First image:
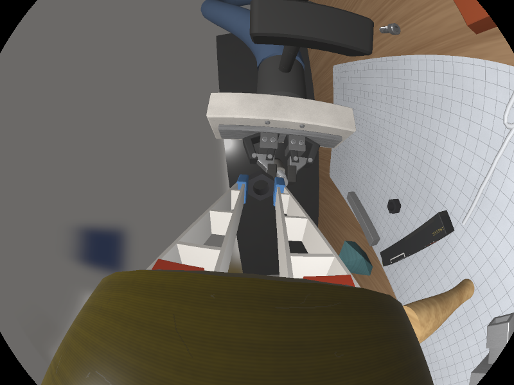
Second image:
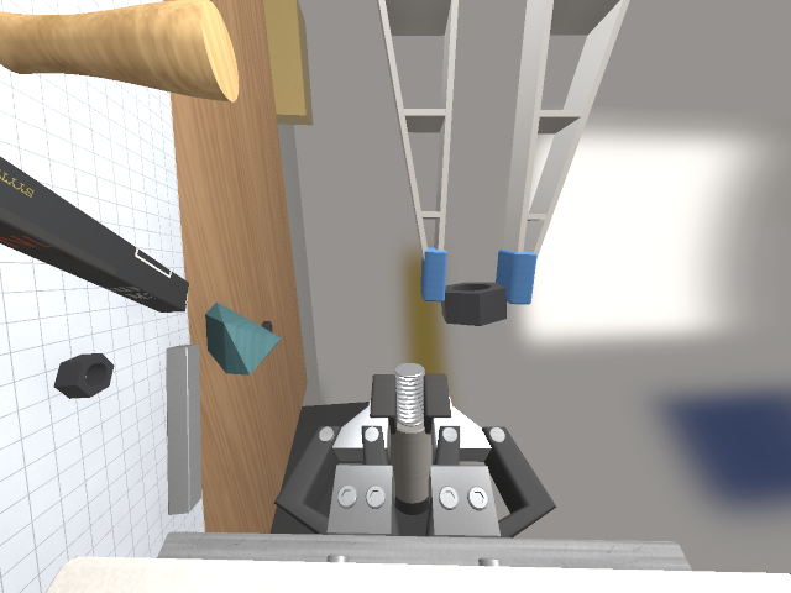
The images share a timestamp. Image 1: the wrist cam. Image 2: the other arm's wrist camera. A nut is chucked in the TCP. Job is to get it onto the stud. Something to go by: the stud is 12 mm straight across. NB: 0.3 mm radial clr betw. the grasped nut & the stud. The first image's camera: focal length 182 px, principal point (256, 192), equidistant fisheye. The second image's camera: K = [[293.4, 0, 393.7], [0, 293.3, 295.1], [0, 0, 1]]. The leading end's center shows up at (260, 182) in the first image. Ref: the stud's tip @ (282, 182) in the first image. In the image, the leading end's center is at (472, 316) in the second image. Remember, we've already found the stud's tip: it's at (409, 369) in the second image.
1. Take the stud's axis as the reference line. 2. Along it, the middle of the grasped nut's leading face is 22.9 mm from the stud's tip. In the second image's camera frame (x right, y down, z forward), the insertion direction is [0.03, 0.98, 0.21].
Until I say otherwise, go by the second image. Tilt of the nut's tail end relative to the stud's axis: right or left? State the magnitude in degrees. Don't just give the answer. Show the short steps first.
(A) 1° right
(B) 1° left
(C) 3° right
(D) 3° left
Leading end at (472, 316)
10 mm back along its center line: (471, 287)
If it were straight, that would be at (473, 287)
The difference has a component of 2.0 px left
At about 3.1 px/mm, that's 2.0 / 3.1 = 0.6 mm
Its tail end leans asin(0.6 / 10) = 3° that way, so its leading end points right
Answer: D
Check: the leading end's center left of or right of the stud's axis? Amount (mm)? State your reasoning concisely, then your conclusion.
Leading end at (472, 316), stud at (409, 369)
Gap along the axis ≈ 22.9 mm
Pushed straight on, it lands at (470, 379)
Its miss has a component of 61.1 px right
Scale that way ≈ 2.74 px/mm
Offset = 61.1 / 2.74 = 22.3 mm
Answer: 22.3 mm right
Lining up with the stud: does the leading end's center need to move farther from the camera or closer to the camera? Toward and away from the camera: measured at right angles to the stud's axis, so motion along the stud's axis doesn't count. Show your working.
The second image: leading end at (472, 316), stud at (409, 369)
The first image: leading end at (260, 182), stud at (282, 182)
Let g be the gap along the axis, d the offset away from the second image's camera, and s the offset to the right in the second image
s ≈ 22.3 mm
In the second image it looks 17.0 mm out along the axis: 0.9 g + 0.44 d - 0.05 s = 17.0
In the first image it looks -5.6 mm out along the axis: 0.4 g + 0.8 d - 0.46 s = -5.6
Solving: g = 22.9 mm, d = -5.6 mm
Answer: Farther
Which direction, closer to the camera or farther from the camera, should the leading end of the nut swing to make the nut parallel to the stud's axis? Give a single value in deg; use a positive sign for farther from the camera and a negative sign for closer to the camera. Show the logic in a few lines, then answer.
Leading end at (472, 316)
10 mm back along its center line: (471, 287)
If it were straight, that would be at (473, 287)
The difference has a component of 0.0 px farther from the camera
At about 0.64 px/mm, that's 0.0 / 0.64 = 0.0 mm
Its tail end leans asin(0.0 / 10) = 0° that way
Answer: 0
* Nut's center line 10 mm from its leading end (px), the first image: (261, 187)
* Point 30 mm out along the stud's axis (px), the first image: (286, 197)
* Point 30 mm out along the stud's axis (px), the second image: (408, 292)
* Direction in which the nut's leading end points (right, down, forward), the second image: [0.09, 0.98, 0.19]
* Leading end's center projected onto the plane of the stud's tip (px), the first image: (259, 172)
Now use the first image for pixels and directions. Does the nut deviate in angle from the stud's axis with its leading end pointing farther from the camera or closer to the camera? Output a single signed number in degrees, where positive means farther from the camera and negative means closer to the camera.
-2
